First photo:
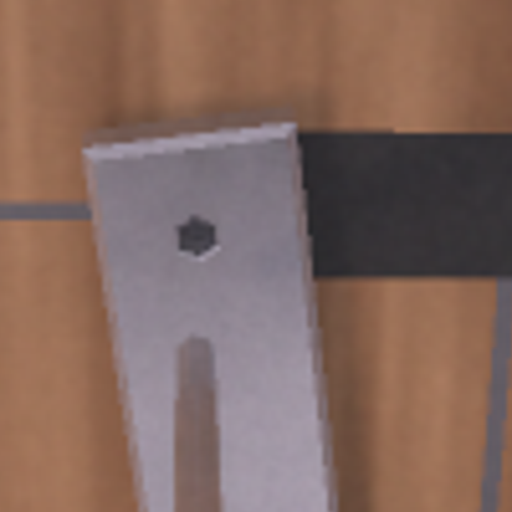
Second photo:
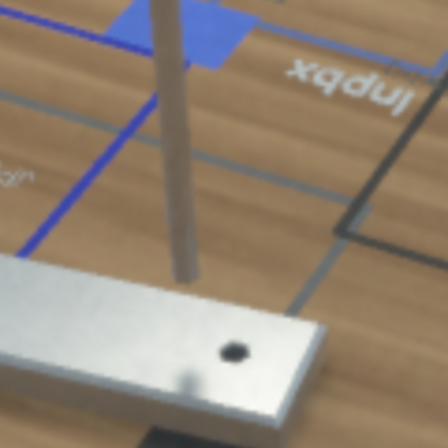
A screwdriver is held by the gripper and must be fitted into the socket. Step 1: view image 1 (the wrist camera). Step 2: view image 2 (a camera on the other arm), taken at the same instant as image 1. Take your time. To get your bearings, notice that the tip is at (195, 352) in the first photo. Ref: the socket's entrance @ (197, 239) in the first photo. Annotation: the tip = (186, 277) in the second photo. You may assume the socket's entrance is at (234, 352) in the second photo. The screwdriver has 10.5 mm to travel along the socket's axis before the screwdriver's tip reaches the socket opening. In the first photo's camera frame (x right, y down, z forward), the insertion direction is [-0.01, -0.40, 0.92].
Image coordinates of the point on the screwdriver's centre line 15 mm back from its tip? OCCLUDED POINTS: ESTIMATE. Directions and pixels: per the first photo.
(196, 430)
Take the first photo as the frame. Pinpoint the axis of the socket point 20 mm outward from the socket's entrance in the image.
(198, 329)
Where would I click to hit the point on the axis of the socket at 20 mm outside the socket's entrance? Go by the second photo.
(227, 235)
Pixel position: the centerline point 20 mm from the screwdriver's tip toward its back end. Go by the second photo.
(176, 154)
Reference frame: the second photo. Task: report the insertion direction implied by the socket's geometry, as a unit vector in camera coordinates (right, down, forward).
[0.02, 0.68, 0.73]
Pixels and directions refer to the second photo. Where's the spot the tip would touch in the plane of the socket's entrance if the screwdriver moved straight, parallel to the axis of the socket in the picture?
(190, 336)
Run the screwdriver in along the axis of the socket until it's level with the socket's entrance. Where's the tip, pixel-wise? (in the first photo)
(194, 304)
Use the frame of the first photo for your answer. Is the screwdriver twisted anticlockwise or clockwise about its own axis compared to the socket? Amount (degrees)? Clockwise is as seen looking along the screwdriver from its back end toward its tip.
Unclear from this view: probably between 9 deg clockwise and 24 deg anticlockwise. A closer look or another angle would help.
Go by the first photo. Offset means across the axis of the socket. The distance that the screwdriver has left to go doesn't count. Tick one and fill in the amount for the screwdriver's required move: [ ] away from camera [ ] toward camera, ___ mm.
Toward camera, 6 mm
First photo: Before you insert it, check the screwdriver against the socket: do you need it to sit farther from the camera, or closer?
Closer
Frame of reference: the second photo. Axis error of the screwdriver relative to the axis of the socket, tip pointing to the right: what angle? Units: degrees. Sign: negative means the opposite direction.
0
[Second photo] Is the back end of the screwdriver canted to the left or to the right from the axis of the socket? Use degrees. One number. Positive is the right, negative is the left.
0
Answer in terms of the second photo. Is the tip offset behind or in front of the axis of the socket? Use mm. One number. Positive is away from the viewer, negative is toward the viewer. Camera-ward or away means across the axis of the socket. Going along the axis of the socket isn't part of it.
3
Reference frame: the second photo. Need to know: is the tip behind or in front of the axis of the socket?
Behind
